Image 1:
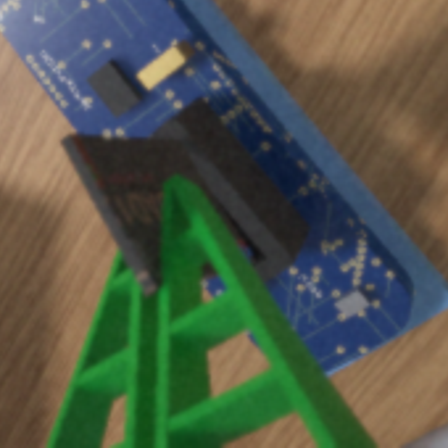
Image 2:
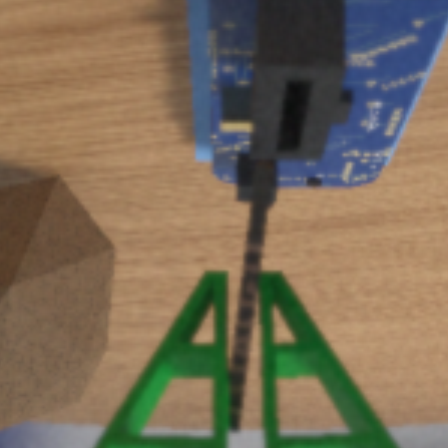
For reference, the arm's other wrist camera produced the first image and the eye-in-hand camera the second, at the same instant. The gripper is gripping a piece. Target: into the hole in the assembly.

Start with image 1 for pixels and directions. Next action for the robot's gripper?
Swing the piece's tail end 9° to the right and 19° toward the bottom of the picture, pivoting on its leading end. Move the piece 0.0014 m to the left and 0.0034 m toward the bottom of the picture. Then push it straight in.
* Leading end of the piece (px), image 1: x=212, y=203
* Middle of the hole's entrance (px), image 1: x=213, y=207
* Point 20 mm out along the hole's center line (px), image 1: x=173, y=260
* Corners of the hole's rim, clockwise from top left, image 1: x=160, y=155, x=173, y=145, x=267, y=258, x=253, y=267
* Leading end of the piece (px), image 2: x=265, y=162
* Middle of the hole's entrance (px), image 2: x=293, y=119
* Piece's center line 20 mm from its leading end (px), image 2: x=246, y=317
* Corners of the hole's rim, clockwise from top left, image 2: x=286, y=79, x=314, y=80, x=298, y=152, x=275, y=151
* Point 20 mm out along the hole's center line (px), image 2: x=292, y=272
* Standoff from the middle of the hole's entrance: 0.0054 m
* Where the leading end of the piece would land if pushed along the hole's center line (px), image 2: x=266, y=122
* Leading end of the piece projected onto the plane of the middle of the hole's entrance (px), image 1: x=222, y=190
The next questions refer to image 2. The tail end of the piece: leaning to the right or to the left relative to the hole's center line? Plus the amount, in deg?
Left, 6°
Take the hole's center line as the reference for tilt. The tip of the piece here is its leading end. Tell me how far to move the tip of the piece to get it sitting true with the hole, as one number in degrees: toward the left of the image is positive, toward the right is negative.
6°
